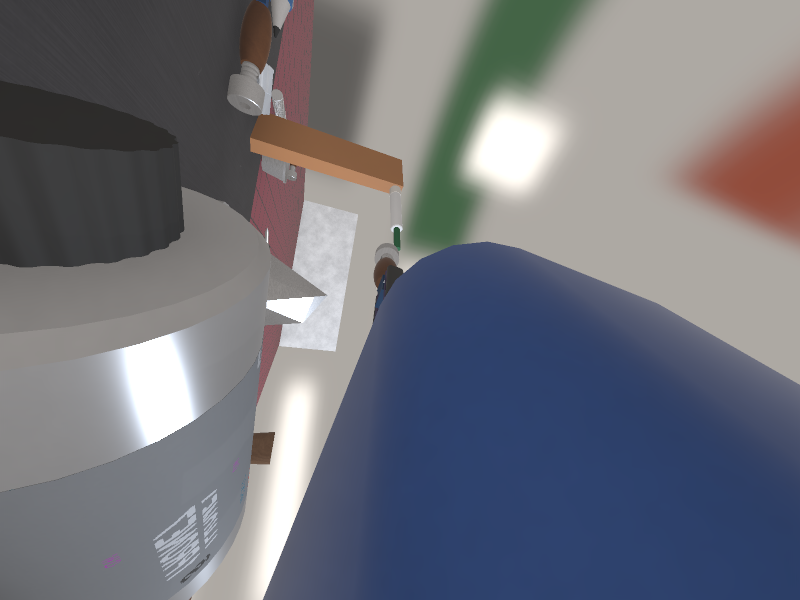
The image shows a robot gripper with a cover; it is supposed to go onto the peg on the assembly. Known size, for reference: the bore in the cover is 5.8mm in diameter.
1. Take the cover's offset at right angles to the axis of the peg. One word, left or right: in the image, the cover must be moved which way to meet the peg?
right

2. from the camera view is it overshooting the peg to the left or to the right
to the left

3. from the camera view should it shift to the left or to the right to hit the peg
to the right

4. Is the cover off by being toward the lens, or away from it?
Toward the lens, 11.5 mm.

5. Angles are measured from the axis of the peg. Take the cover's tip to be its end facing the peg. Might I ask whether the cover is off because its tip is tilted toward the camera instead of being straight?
No
